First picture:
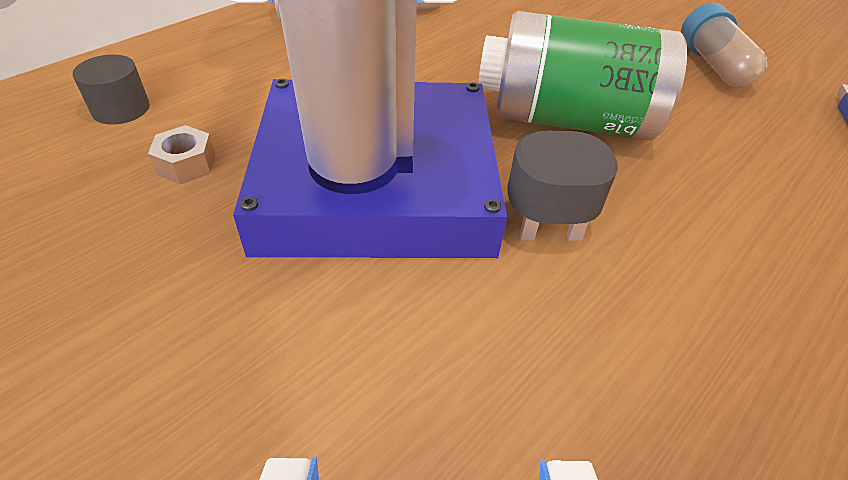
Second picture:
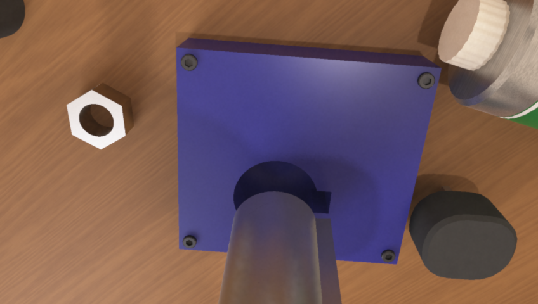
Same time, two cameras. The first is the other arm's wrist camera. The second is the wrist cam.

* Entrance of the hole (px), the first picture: (354, 163)
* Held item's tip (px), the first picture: (352, 152)
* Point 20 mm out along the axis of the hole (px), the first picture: (351, 126)
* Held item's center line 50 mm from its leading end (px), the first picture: (342, 47)
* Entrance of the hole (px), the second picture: (275, 198)
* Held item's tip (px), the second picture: (274, 224)
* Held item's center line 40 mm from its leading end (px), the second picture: (271, 290)
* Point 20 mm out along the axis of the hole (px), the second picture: (274, 221)
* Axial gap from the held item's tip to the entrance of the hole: 11.4 mm
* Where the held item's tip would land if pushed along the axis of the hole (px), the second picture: (275, 211)
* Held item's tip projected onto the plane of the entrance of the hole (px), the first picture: (353, 173)

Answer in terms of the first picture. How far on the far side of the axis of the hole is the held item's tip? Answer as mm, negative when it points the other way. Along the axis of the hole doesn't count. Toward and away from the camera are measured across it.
-6.7

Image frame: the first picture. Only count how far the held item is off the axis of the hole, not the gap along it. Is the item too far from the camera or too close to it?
Too close to the camera, by 6.7 mm.

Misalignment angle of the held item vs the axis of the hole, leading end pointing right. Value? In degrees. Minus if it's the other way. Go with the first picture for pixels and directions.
+1

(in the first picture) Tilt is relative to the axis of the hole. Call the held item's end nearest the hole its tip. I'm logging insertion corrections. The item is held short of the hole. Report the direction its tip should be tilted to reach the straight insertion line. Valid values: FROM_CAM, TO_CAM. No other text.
TO_CAM

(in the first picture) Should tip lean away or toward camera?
toward

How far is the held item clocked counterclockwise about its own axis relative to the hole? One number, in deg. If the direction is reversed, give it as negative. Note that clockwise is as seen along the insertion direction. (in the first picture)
+4

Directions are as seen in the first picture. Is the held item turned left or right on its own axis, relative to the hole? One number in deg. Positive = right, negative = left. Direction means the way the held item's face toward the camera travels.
+4

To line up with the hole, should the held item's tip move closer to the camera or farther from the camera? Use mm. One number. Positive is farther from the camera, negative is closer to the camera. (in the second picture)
-6.7

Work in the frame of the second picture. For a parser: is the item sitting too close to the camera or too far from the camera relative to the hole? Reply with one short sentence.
It is too far from the camera.
